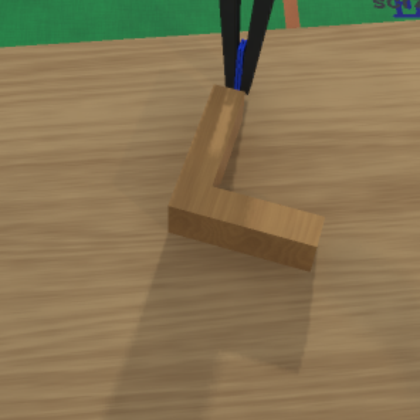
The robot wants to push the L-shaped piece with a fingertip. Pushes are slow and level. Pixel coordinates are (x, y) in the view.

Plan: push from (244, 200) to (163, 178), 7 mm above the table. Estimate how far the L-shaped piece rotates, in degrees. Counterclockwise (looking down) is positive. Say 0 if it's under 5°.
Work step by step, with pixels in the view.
In the view, it goes mostly left.
The center of mass is at (229, 189). Projected to the push's height, it's at (228, 196).
The push's line passes through the center of mass.
Pushing left, through the center of mass, slides it with almost no turn.
Answer: 0
